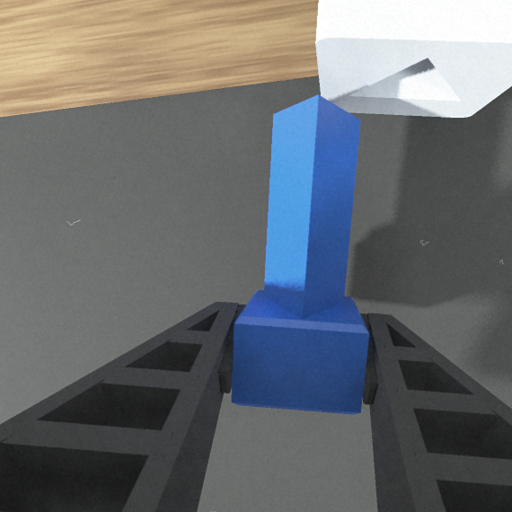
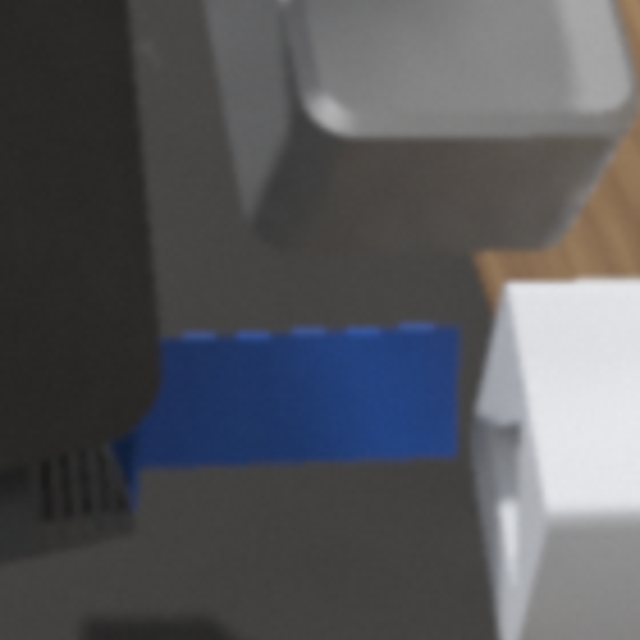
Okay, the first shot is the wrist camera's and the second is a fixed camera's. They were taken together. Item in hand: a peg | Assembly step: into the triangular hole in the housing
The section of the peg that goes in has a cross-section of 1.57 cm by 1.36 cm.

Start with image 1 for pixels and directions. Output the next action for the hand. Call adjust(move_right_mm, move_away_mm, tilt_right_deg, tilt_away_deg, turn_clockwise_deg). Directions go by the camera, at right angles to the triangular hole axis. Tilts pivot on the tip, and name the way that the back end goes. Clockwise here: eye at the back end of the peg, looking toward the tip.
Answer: adjust(14.6, -1.0, 0, -1, -4)
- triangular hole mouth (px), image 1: x=410, y=87
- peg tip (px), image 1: x=317, y=110
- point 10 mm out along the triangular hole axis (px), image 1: x=403, y=152
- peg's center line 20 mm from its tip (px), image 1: x=308, y=230
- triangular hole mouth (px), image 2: x=507, y=479
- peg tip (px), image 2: x=450, y=369
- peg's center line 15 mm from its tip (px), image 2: x=309, y=375
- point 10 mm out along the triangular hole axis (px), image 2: x=410, y=482
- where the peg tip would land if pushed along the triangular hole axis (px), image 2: x=485, y=368
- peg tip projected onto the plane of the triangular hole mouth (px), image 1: x=319, y=87
